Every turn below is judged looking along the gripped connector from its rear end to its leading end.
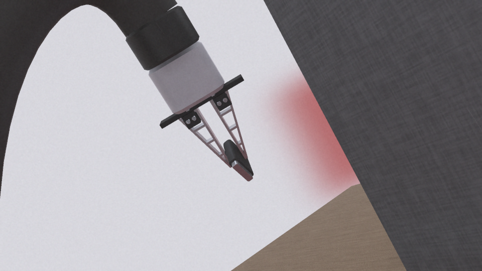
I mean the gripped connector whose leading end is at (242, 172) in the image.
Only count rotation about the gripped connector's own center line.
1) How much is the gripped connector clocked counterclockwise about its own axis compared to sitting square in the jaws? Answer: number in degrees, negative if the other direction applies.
-11
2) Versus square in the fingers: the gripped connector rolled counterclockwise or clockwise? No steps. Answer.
Clockwise
